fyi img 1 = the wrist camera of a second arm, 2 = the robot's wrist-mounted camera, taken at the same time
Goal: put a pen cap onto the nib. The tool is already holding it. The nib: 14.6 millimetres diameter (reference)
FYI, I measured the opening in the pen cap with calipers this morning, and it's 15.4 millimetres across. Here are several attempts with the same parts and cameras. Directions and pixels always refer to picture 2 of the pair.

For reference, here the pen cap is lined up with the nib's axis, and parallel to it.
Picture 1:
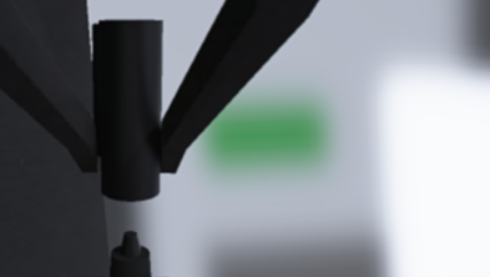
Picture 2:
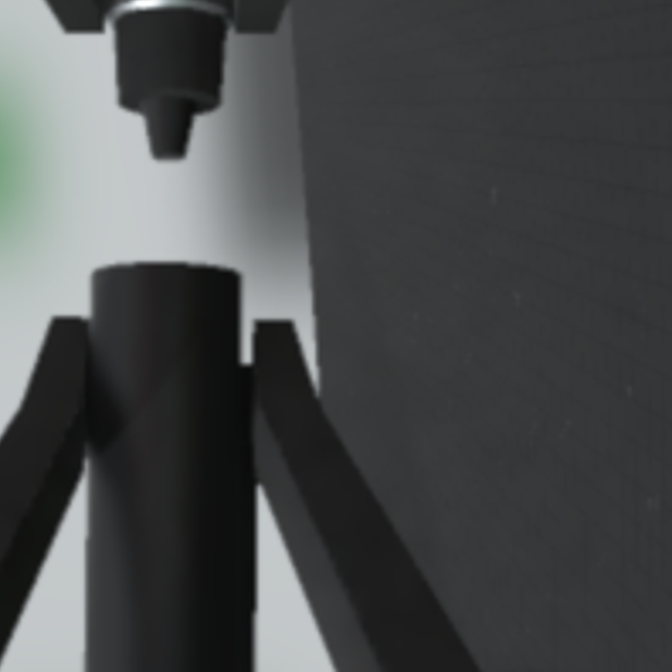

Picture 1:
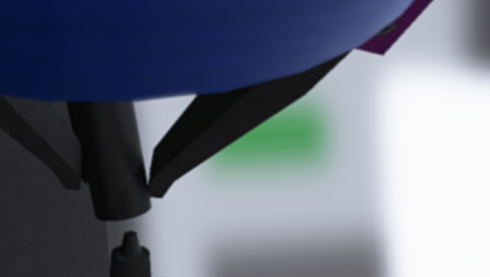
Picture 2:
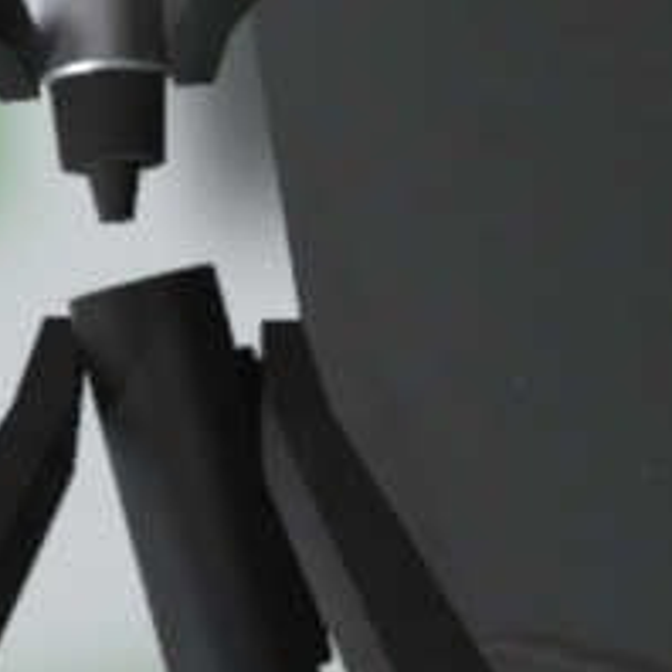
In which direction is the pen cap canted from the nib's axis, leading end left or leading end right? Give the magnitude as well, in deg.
10° left
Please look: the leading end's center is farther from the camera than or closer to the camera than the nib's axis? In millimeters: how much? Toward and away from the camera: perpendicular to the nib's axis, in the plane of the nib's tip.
1 mm farther

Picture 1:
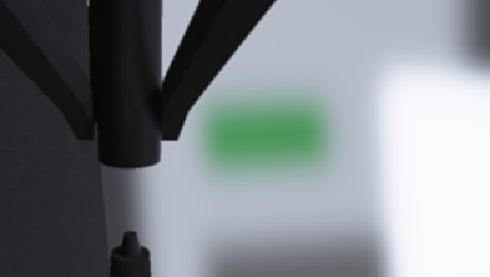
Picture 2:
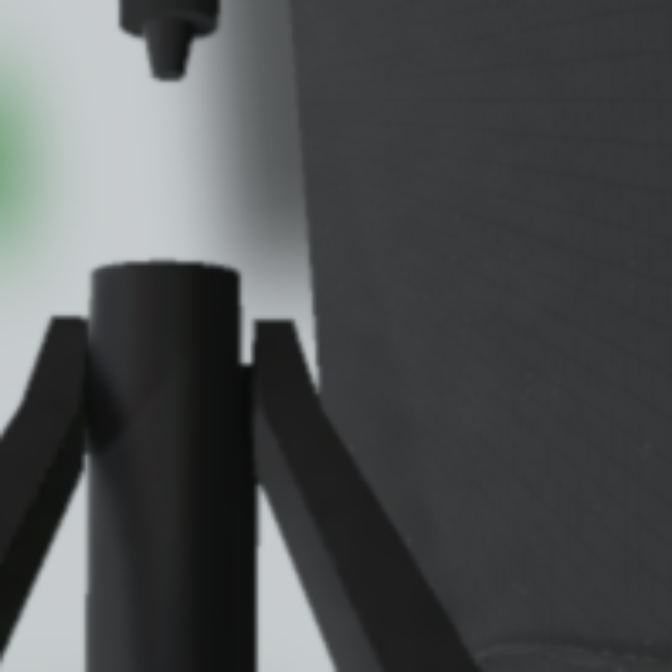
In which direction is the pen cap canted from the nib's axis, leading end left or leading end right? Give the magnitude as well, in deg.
0°
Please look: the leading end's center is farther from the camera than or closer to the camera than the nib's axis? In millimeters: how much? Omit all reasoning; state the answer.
6 mm closer

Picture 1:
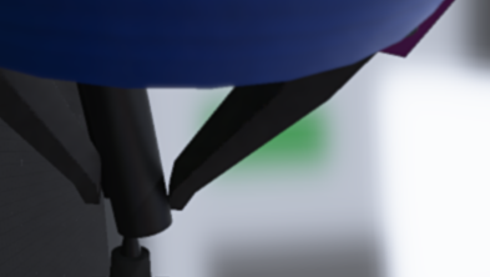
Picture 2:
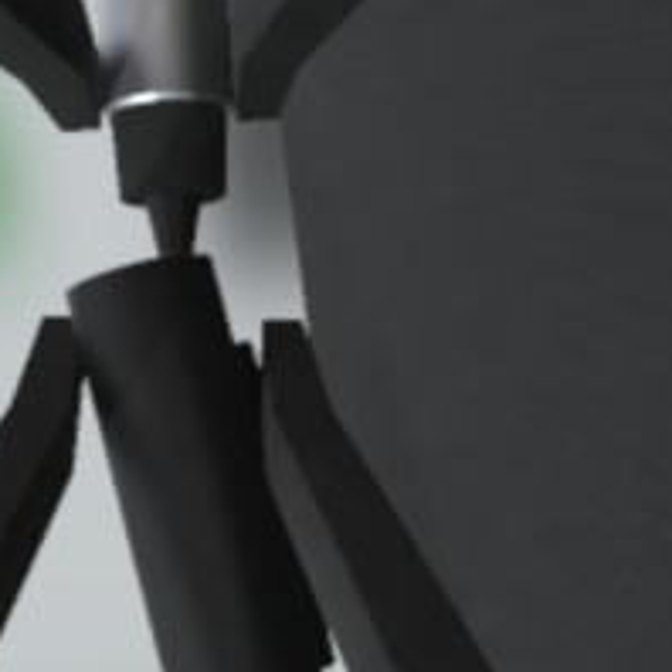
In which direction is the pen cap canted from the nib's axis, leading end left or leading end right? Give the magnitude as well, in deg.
12° left
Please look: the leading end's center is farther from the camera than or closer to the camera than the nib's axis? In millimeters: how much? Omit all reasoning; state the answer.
2 mm farther

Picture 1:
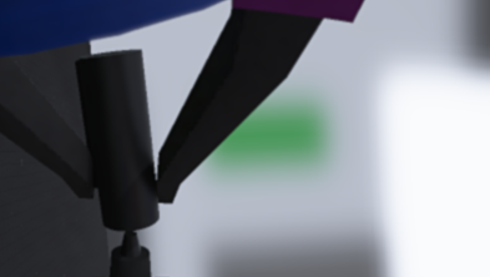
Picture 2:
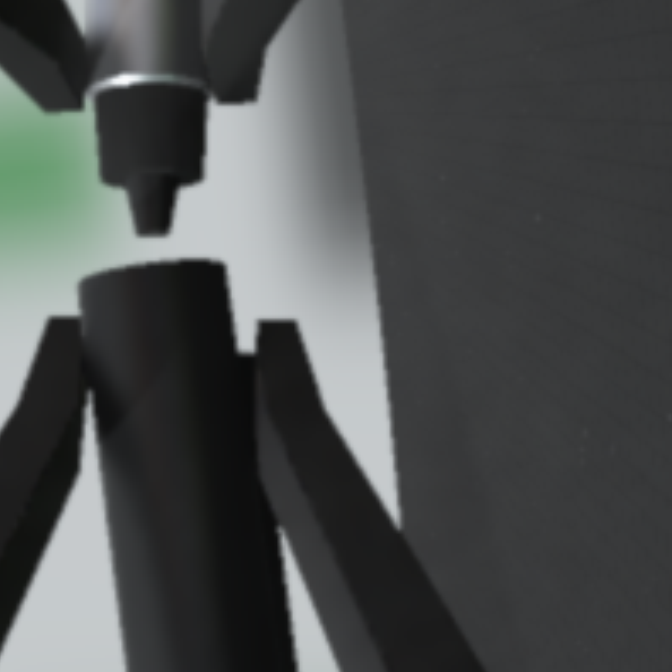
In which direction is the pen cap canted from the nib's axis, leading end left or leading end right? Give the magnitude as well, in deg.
7° left
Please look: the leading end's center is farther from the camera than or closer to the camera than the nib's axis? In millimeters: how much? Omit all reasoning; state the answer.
0 mm
